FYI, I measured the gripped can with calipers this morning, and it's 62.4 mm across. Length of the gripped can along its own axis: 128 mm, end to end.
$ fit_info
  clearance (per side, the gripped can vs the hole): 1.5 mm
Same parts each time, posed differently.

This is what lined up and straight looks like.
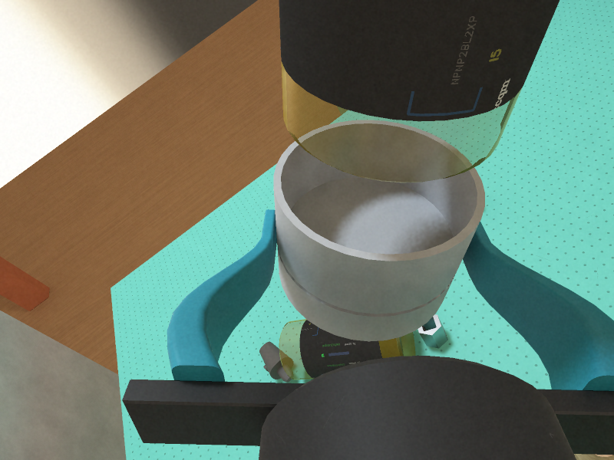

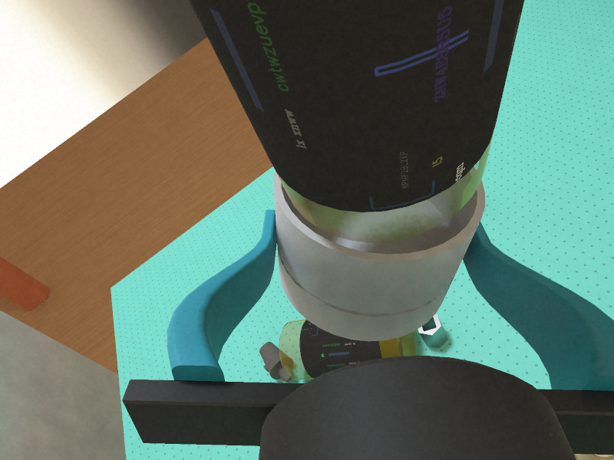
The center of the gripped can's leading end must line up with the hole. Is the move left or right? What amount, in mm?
0.8 mm right
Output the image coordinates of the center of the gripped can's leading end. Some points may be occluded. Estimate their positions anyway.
(379, 156)
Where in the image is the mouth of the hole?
(377, 178)
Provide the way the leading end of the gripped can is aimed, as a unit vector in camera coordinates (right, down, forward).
[0.23, 0.46, 0.86]

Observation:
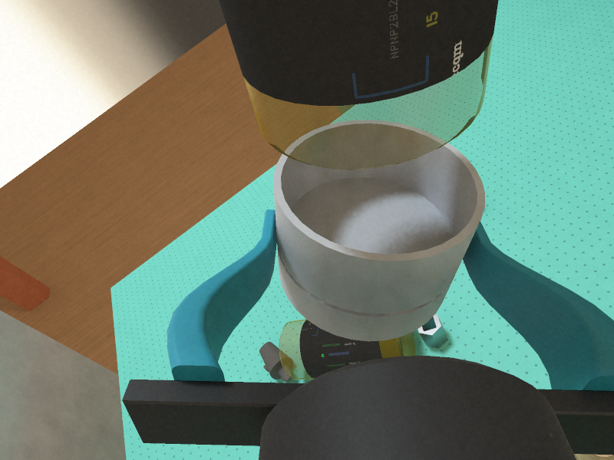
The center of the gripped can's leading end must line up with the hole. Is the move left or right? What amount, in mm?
7.2 mm right
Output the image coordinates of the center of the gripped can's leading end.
(365, 102)
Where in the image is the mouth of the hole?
(377, 178)
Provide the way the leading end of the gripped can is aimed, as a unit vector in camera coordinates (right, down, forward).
[0.18, 0.66, 0.73]

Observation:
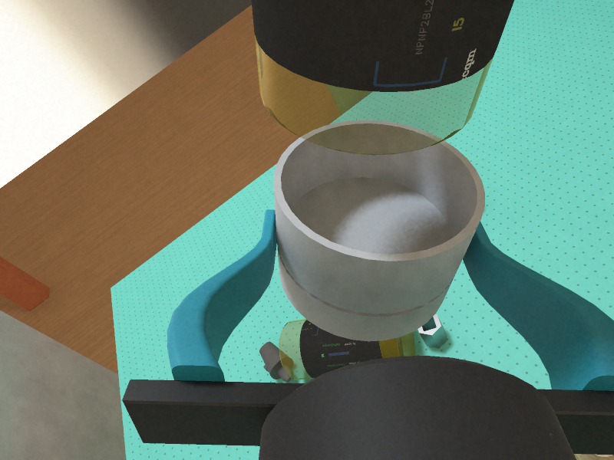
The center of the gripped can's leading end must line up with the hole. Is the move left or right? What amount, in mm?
7.9 mm right
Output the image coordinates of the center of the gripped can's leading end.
(365, 90)
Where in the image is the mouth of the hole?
(377, 178)
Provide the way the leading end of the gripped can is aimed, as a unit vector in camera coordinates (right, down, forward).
[-0.01, 0.64, 0.77]

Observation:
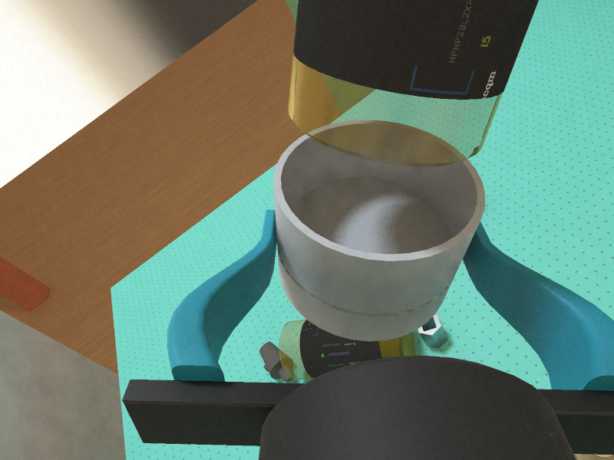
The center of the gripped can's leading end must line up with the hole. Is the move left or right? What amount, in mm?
1.3 mm right
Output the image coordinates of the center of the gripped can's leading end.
(382, 126)
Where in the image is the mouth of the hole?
(377, 178)
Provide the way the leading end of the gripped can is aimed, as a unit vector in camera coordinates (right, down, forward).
[-0.12, 0.82, 0.56]

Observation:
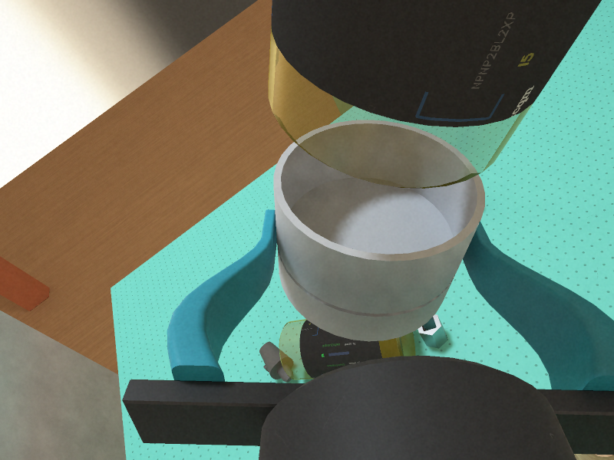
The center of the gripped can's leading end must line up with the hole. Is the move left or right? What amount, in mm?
1.4 mm right
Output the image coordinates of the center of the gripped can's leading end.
(385, 105)
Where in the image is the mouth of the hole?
(377, 178)
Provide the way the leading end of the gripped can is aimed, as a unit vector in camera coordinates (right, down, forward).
[-0.12, 0.59, 0.80]

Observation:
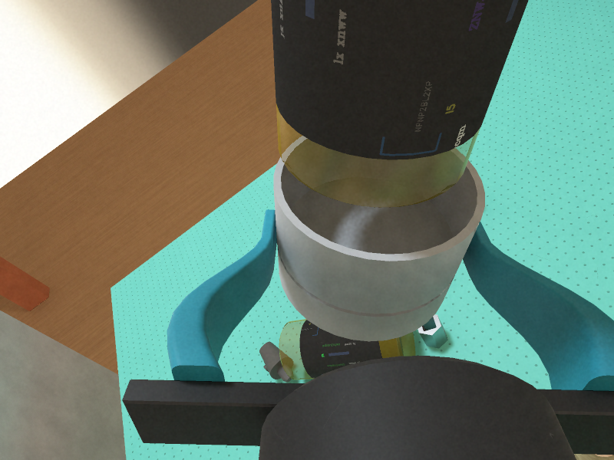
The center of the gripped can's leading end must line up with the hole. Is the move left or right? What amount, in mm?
4.0 mm right
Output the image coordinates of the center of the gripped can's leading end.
(370, 146)
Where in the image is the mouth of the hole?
(377, 178)
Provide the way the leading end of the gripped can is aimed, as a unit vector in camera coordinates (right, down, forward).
[-0.01, 0.67, 0.74]

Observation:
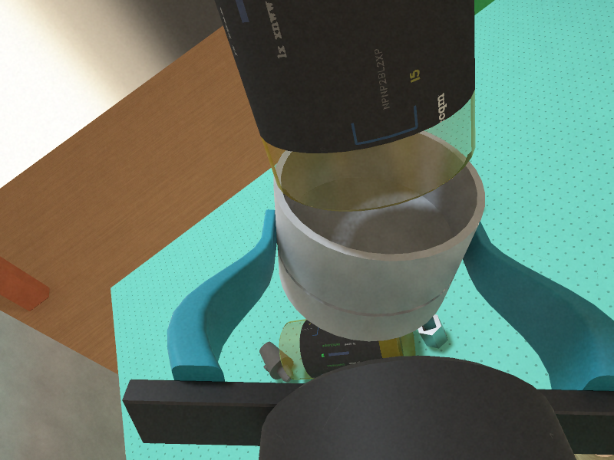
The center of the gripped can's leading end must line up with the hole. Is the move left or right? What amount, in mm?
3.5 mm right
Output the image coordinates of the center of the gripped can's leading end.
(370, 156)
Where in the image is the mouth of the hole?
(377, 178)
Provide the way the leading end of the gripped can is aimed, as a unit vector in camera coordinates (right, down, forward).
[0.24, 0.78, 0.58]
